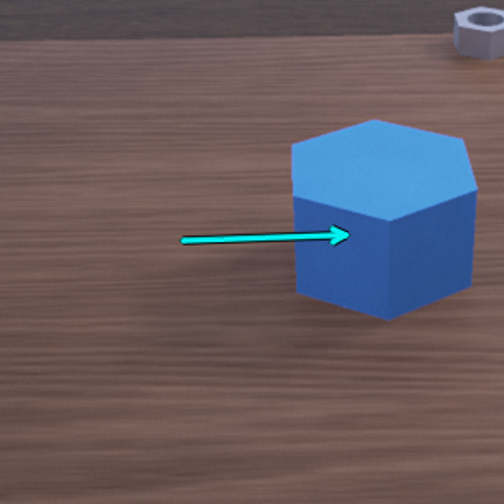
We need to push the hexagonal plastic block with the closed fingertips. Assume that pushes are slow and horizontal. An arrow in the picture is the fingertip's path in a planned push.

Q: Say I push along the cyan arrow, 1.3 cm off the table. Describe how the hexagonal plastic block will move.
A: It slides along with almost no turn.
